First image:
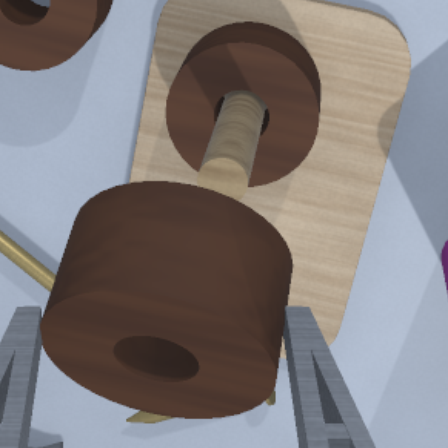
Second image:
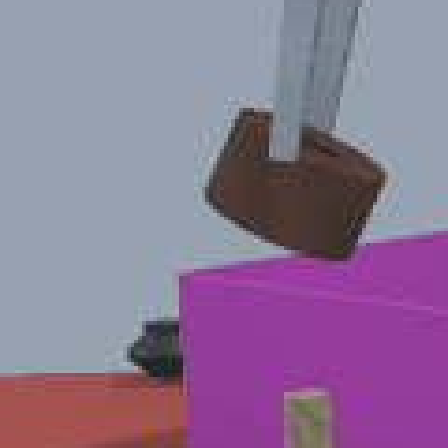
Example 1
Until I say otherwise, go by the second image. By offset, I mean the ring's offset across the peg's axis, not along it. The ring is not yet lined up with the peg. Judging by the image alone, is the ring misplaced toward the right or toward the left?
Toward the left
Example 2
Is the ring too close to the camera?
Yes.
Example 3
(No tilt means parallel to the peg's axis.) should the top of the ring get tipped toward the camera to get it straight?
no
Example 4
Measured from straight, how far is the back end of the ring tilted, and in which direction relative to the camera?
8°, toward the camera
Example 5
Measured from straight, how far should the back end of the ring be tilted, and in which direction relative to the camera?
8°, away from the camera
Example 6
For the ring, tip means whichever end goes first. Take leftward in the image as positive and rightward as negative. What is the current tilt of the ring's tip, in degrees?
26°
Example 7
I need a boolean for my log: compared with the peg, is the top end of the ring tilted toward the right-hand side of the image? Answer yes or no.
yes
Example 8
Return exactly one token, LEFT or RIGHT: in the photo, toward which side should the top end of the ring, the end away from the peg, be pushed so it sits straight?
LEFT
